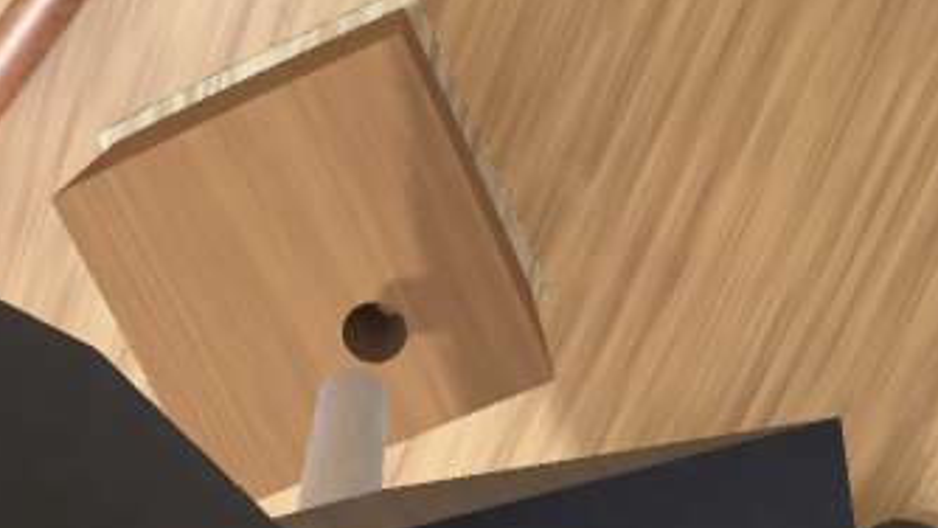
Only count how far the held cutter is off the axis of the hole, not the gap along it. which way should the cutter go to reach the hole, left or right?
right
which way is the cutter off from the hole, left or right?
left
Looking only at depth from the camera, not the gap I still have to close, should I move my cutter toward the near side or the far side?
Toward the far side.
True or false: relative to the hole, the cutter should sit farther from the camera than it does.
True
